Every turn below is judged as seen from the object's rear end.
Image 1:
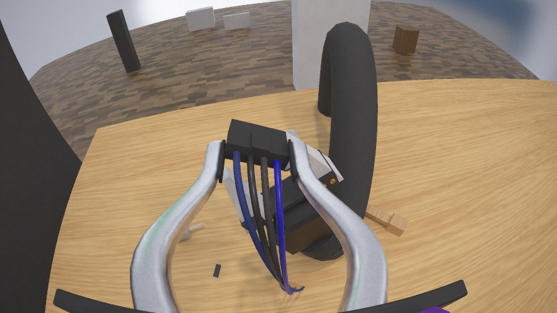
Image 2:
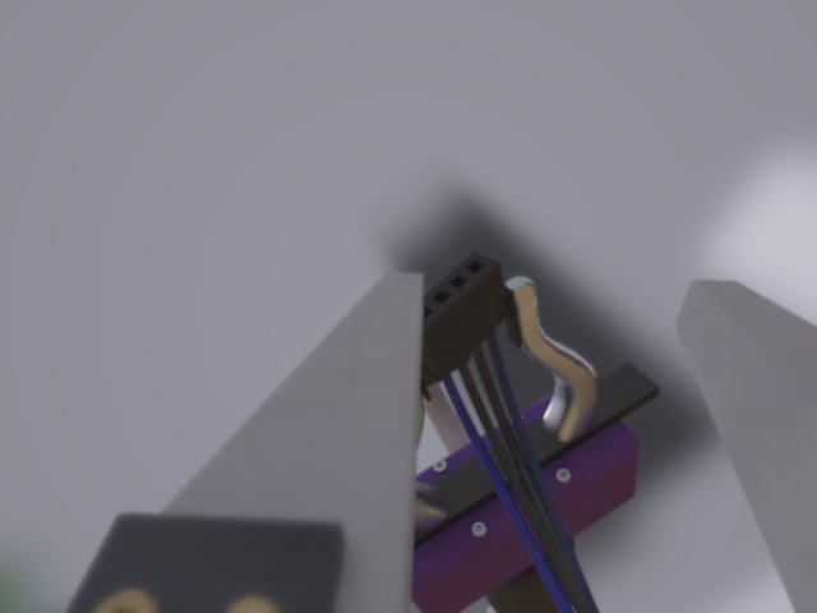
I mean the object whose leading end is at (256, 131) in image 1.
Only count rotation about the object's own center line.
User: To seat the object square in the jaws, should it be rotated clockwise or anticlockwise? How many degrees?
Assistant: anticlockwise, 17 deg

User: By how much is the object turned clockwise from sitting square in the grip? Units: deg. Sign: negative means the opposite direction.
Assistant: 17
